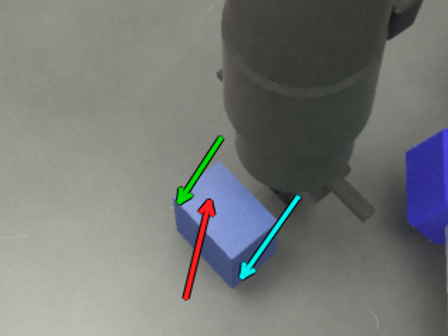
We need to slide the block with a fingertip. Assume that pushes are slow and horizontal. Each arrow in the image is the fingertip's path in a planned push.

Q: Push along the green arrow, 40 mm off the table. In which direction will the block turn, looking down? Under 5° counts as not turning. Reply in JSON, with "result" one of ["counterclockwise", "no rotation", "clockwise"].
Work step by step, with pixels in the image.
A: The push goes from [220, 138] to [179, 201].
In the image, it goes mostly down.
The center of mass is at [225, 225]. Projected to the push's height, it's at [225, 213].
The push's line passes left of the center of mass.
Pushing down, left of the center of mass, turns it counterclockwise.
Answer: {"result": "counterclockwise"}
